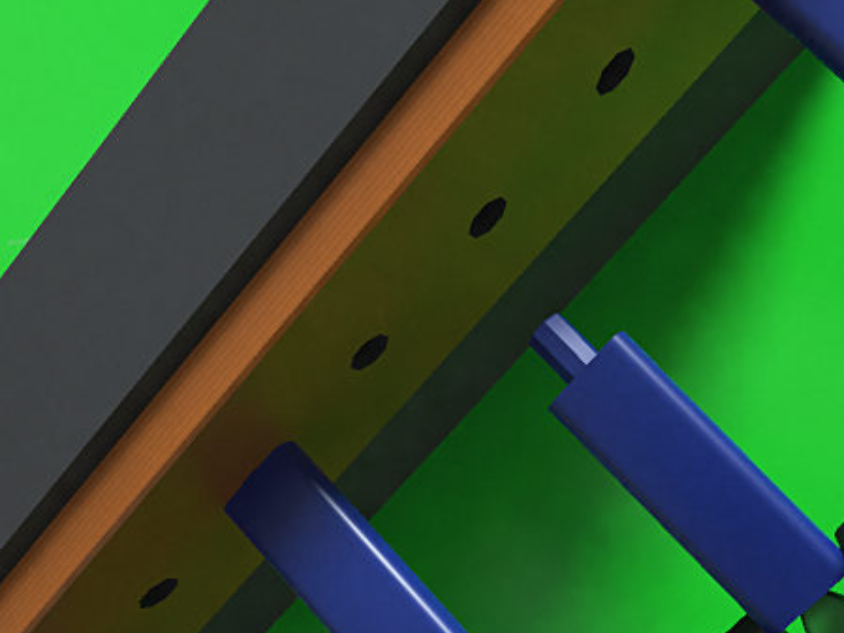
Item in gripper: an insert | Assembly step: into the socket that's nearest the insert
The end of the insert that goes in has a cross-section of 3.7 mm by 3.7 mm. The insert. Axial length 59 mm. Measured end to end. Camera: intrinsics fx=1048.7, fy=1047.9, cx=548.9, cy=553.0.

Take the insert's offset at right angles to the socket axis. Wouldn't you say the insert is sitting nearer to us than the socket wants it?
No
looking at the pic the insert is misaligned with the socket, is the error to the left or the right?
to the left
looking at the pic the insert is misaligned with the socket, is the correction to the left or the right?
to the right
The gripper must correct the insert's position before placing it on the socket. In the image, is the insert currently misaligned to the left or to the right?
To the left
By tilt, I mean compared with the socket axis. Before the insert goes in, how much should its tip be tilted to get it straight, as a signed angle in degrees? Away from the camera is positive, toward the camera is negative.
+6°
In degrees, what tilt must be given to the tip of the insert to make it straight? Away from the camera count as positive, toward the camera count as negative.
+6°
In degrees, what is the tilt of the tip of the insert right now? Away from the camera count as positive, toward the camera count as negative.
-6°
